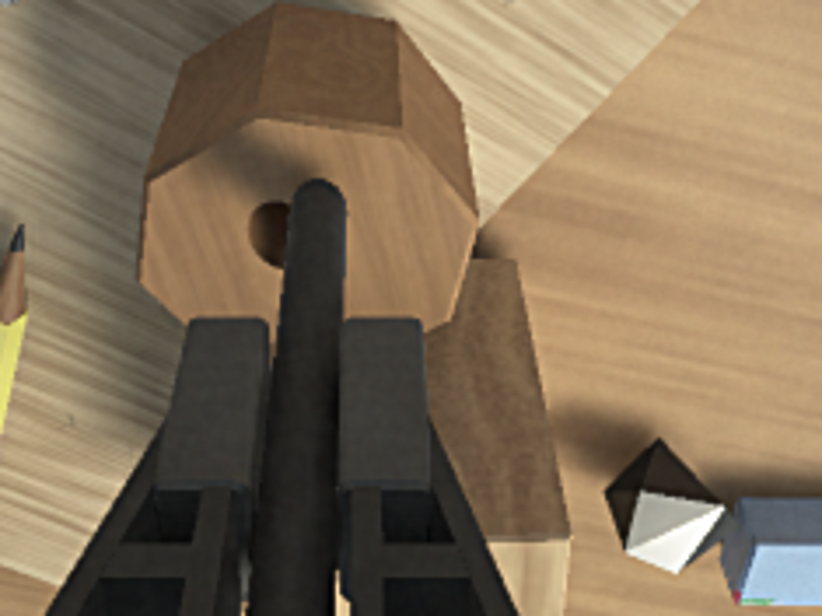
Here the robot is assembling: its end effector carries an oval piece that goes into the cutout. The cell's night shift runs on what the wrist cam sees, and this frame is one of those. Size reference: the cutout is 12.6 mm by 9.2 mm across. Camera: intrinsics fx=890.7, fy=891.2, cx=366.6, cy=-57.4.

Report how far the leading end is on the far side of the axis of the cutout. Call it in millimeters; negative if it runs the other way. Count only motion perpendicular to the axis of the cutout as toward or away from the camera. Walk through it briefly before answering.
Leading end at (318, 211), cutout at (281, 236)
Gap along the axis ≈ 1.5 mm
Pushed straight in, it lands at (319, 203)
Its miss has a component of 35.7 px closer to the camera
Scale that way ≈ 5.61 px/mm
Offset = 35.7 / 5.61 = 6.4 mm
Answer: -6.4

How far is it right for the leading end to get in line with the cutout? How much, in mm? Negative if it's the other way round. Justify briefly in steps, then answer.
Leading end at (318, 211), cutout at (281, 236)
Gap along the axis ≈ 1.5 mm
Pushed straight in, it lands at (319, 203)
Its miss has a component of 34.7 px right
Scale that way ≈ 7.3 px/mm
Offset = 34.7 / 7.3 = 4.8 mm
Answer: -4.8

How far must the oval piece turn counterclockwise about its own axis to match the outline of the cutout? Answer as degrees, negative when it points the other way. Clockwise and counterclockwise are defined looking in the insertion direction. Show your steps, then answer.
Across its leading end, its midline runs from (290, 211) to (347, 211)
Matched to the cutout, that would run from (291, 215) to (346, 206)
So it's rolled about 12° clockwise
Answer: 12
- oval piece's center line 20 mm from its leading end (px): (310, 333)
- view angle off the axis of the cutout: 44°
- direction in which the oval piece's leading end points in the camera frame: [0.00, -0.43, 0.90]
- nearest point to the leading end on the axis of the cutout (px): (280, 244)
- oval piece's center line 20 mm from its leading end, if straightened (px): (310, 333)
